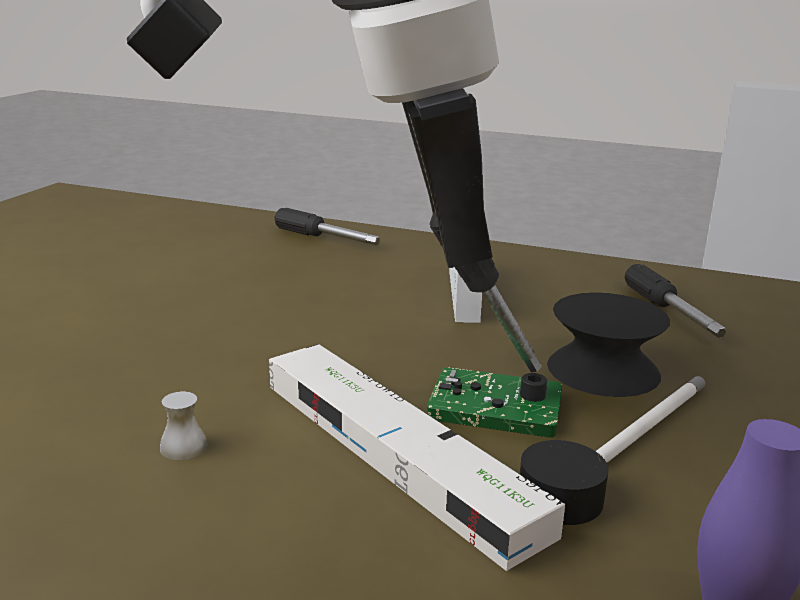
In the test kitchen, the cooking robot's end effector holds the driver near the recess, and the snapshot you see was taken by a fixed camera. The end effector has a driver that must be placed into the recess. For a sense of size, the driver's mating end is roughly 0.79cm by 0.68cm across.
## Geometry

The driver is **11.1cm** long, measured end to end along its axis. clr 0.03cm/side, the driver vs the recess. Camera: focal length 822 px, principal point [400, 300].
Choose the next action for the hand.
Tilt the driver's back end 29 degrees to the right and 14 degrees away from the viewer, pivoting on its leading end. Roll it 18 degrees clockwise, as seen from its back end. Move the driver 7 mm toward the viewer. Then slide it straight in.
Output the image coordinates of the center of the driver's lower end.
[535, 368]
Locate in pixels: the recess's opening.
[534, 378]
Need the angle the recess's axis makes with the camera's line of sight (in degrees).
62 degrees
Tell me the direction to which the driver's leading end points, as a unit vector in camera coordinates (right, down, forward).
[0.50, 0.75, 0.44]
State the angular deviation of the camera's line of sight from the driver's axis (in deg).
55 degrees
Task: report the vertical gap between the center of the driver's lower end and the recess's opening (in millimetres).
3 mm
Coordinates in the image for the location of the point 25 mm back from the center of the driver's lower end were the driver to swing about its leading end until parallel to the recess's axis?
[539, 327]
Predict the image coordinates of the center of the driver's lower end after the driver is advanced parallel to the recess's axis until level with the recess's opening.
[535, 372]
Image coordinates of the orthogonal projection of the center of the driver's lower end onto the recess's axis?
[534, 374]
